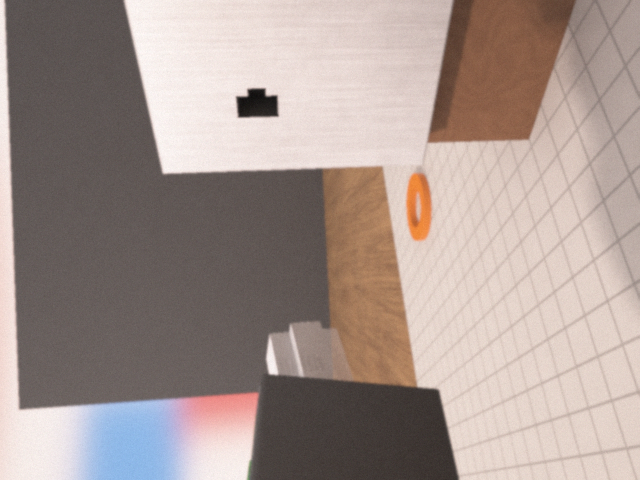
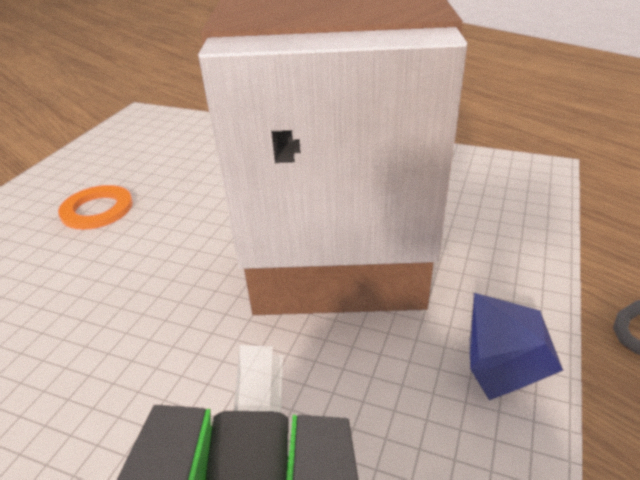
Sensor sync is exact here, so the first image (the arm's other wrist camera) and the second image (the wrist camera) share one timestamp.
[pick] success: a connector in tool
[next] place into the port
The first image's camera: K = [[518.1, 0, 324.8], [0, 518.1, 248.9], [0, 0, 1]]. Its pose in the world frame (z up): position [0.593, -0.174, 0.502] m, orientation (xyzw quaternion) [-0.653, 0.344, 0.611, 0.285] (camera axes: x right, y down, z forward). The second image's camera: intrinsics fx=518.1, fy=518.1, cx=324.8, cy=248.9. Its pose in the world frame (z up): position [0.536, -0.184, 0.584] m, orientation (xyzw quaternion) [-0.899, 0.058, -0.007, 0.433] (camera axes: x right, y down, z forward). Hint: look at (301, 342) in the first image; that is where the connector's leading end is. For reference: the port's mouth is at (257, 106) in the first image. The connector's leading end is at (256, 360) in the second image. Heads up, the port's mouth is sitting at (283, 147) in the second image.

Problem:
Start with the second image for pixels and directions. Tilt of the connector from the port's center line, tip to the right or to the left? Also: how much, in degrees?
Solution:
Left, 2.6°

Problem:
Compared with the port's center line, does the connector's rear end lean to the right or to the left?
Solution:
Right

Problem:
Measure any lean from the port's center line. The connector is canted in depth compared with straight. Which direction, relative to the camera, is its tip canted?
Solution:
Toward the camera

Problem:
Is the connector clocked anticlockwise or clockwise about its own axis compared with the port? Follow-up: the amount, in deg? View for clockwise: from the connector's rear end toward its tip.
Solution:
Clockwise, 7.6°

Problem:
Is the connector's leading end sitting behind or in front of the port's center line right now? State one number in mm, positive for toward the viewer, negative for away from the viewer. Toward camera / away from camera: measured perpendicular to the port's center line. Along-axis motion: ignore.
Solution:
-7.3

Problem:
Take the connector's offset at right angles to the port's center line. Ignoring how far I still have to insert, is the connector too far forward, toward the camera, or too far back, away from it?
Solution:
It's too far back.
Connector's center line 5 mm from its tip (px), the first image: (307, 366)
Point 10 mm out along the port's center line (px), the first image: (257, 124)
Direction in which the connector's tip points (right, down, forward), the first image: [-0.24, -0.65, 0.72]
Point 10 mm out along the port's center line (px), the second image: (281, 162)
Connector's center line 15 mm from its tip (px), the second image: (251, 429)
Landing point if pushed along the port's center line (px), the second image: (280, 166)
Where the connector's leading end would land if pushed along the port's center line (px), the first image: (282, 111)

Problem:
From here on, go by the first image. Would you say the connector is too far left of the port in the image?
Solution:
No

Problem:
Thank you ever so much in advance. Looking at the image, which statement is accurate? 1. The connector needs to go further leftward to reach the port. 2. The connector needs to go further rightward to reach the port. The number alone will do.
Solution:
1
